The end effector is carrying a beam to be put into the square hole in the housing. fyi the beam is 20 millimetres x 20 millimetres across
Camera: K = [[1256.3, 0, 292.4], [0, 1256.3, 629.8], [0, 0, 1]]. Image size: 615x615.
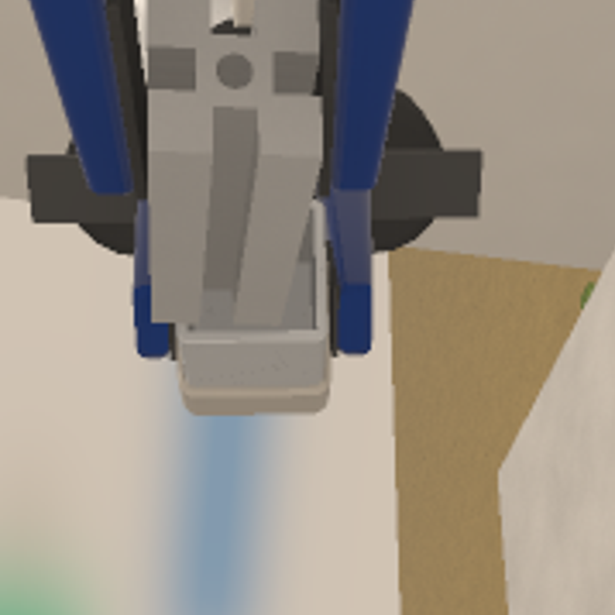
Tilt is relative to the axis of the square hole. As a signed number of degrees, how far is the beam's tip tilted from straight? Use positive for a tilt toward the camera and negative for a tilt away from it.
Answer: -1.8°
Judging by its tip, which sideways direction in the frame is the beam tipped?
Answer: Left
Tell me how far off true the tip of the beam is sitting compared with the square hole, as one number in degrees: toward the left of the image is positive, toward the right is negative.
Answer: 5.0°
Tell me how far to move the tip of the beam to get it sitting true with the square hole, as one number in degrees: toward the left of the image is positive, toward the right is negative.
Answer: -5.0°
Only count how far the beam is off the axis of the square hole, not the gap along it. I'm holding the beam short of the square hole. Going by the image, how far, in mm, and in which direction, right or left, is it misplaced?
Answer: 5.5 mm, left
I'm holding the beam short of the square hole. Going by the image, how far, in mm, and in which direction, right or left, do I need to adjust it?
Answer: 5.5 mm, right
